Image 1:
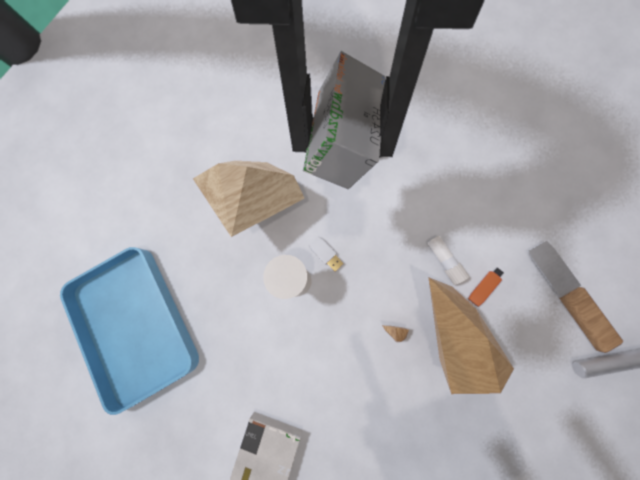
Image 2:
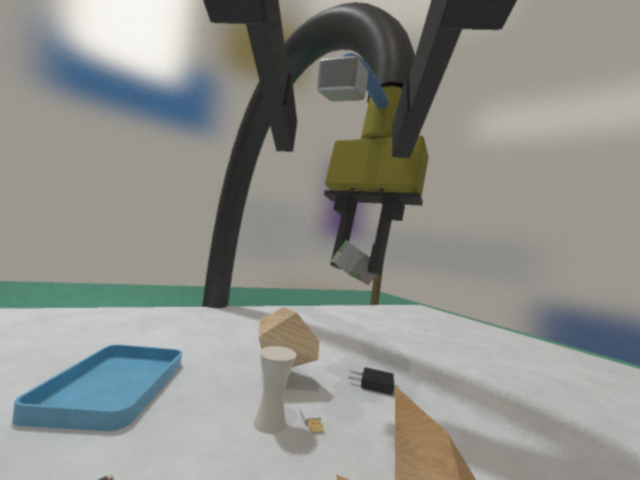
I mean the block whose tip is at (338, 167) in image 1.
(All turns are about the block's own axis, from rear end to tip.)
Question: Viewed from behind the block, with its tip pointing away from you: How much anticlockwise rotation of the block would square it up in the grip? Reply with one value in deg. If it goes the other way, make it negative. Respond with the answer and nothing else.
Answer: -26.3
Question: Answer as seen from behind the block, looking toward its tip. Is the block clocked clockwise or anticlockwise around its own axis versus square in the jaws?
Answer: Anticlockwise
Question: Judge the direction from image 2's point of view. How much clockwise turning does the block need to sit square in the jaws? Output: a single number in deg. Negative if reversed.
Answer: -26.3
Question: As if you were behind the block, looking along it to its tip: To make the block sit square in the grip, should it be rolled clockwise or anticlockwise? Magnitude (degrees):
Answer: Clockwise, 26.3 degrees
